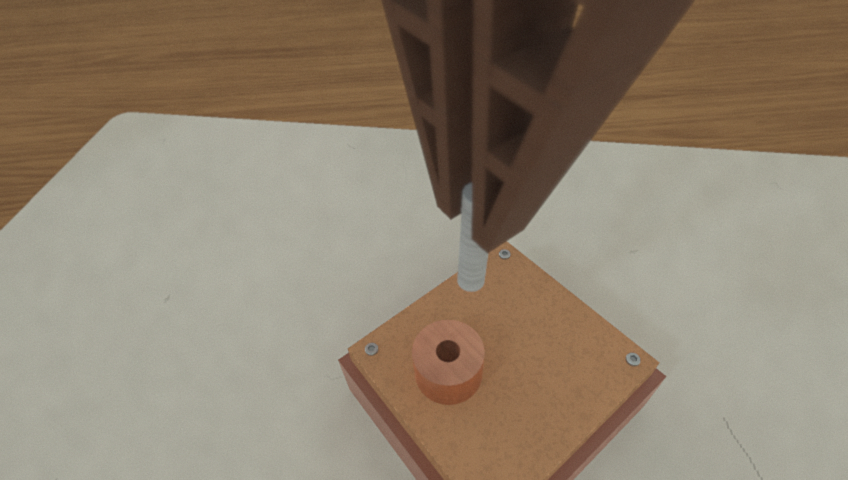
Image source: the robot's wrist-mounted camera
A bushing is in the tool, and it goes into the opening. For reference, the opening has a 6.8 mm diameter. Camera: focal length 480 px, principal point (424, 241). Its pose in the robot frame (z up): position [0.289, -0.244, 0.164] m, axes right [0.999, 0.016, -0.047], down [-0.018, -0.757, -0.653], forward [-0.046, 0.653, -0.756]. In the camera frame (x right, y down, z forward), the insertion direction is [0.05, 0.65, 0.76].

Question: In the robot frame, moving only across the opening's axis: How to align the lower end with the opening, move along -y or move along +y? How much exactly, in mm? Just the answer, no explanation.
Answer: 5 mm -y
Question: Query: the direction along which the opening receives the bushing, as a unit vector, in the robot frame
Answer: [0.00, 0.00, -1.00]
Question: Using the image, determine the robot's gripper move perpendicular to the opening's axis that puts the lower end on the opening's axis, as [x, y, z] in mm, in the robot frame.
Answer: [-5.8, -5.3, 0.0]
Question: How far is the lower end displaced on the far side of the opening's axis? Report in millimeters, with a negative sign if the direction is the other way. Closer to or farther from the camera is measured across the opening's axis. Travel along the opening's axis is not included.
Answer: 6
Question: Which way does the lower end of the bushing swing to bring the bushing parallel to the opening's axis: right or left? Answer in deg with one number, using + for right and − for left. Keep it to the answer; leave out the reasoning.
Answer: 2
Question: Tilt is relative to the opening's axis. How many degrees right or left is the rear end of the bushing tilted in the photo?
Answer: 2° right.
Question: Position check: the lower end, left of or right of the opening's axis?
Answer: right
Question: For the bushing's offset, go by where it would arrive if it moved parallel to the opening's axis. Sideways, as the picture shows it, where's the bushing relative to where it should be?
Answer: Too far right
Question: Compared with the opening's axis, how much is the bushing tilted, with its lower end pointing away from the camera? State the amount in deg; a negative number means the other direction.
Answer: 2
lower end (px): (470, 280)
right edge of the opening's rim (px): (460, 351)
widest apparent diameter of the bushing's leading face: 27 px
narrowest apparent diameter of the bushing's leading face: 22 px
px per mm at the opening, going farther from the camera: 3.3
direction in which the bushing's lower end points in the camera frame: [0.02, 0.63, 0.78]
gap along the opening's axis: 25 mm
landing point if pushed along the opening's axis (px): (468, 333)
